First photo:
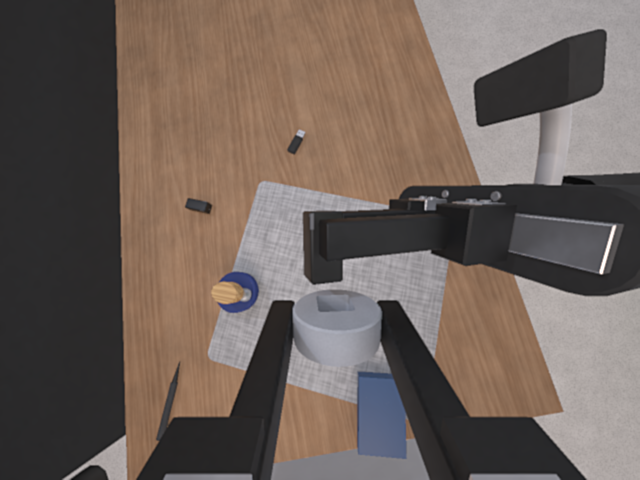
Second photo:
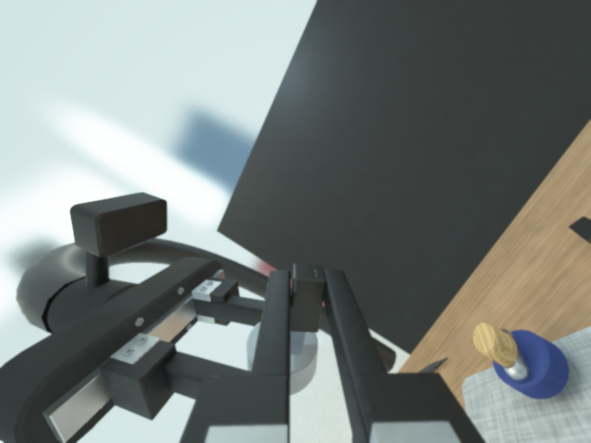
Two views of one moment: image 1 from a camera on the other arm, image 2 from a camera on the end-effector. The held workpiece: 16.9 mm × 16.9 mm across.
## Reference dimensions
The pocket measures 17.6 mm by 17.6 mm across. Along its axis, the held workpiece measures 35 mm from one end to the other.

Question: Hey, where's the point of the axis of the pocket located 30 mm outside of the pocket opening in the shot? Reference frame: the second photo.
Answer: (290, 297)
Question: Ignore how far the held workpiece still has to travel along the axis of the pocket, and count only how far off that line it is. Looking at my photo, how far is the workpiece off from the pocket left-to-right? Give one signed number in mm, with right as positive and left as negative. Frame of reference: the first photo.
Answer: -6.2 mm
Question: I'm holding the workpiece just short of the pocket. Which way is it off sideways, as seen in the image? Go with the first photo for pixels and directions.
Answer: Left.
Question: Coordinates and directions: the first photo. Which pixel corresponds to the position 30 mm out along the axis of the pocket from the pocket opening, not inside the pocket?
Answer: (335, 244)
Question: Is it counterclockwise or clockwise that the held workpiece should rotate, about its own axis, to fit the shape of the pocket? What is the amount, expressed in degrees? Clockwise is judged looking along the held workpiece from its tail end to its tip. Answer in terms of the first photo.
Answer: 14° clockwise
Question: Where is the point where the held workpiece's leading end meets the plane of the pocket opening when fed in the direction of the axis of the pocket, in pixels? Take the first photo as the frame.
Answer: (322, 296)
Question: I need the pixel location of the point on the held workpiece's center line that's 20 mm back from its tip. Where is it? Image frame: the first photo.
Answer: (322, 241)
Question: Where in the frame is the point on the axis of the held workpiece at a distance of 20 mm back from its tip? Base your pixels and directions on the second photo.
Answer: (306, 294)
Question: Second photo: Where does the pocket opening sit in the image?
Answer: (289, 340)
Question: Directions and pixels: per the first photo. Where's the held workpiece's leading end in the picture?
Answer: (322, 278)
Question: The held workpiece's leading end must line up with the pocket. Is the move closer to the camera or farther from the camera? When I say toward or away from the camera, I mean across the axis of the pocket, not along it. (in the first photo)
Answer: Closer
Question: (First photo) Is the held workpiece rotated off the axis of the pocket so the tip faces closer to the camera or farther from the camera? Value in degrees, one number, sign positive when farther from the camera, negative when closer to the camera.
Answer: -3
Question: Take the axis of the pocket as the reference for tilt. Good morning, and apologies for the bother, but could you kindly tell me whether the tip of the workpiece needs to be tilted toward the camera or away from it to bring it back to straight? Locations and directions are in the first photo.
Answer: Away
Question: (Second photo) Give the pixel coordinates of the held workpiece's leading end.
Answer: (303, 322)
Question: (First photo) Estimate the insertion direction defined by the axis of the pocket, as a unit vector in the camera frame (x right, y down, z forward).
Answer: [0.01, 0.98, 0.20]
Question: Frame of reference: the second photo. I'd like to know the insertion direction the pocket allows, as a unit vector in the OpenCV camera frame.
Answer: [-0.03, 0.95, 0.31]
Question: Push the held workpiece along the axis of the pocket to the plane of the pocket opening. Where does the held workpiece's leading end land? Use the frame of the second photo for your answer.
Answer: (302, 335)
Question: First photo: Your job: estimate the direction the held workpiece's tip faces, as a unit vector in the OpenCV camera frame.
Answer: [0.01, 0.99, 0.15]
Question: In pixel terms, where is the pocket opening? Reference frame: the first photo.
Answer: (334, 302)
